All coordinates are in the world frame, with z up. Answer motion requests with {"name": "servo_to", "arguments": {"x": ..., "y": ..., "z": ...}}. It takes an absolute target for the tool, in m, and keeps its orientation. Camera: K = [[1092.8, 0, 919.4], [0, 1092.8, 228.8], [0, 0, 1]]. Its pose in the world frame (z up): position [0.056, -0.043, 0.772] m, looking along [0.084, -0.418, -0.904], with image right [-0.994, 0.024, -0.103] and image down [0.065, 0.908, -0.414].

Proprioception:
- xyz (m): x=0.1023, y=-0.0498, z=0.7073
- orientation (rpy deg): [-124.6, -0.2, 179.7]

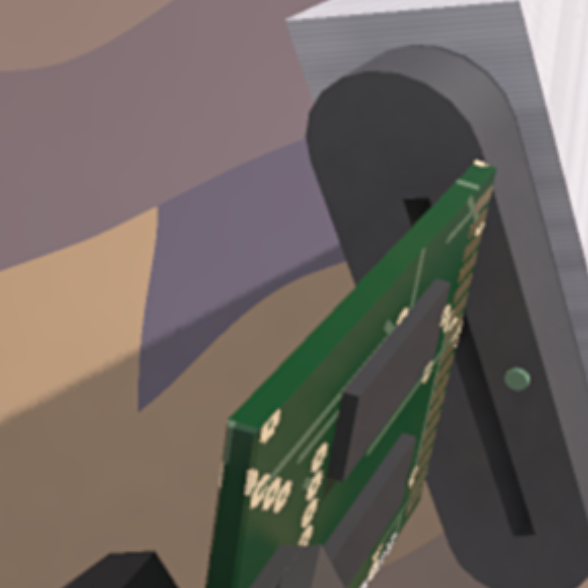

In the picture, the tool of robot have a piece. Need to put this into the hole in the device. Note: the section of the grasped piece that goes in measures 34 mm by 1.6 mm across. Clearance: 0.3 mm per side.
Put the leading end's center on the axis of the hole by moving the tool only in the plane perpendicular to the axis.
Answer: {"name": "servo_to", "arguments": {"x": 0.1024, "y": -0.0465, "z": 0.7033}}
